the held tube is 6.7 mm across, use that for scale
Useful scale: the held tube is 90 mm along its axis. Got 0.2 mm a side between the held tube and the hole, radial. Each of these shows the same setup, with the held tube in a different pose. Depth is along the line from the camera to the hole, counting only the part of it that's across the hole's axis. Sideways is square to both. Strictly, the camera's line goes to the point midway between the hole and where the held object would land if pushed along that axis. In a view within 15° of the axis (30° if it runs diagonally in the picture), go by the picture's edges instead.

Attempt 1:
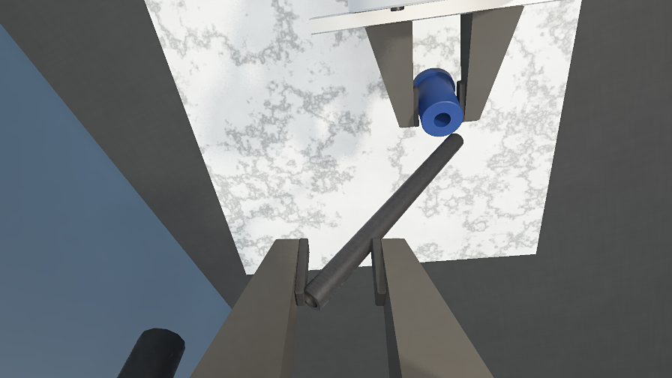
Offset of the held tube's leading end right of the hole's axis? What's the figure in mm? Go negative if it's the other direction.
2

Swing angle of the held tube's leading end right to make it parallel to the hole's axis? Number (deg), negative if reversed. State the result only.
-29

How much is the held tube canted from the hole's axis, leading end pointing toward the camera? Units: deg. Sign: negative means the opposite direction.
-18

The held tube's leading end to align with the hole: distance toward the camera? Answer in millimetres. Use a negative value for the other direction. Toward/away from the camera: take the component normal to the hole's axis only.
2

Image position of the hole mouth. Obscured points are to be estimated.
(442, 120)

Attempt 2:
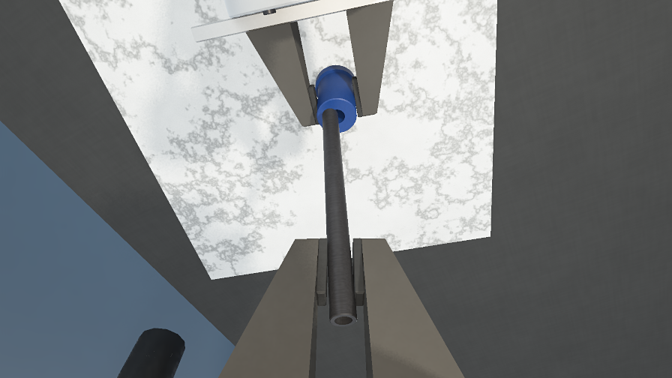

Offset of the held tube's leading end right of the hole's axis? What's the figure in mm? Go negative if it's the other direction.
-3

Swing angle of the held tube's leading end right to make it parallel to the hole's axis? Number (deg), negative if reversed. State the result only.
2

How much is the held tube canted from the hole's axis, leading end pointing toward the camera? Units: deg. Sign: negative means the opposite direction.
1

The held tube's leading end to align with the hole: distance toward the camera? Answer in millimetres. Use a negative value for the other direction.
-3

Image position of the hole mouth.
(336, 116)

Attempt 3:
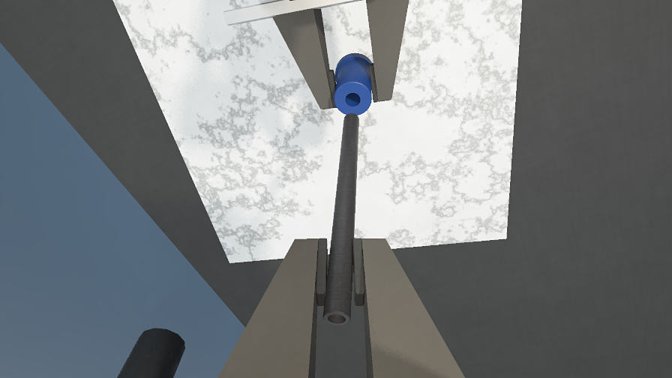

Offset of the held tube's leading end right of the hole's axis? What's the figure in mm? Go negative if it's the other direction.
0

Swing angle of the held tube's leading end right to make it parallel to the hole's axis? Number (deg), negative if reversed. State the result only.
0

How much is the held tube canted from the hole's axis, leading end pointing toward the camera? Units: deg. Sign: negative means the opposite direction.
0

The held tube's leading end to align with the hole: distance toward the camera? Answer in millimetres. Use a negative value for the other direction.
0

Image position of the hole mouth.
(352, 99)
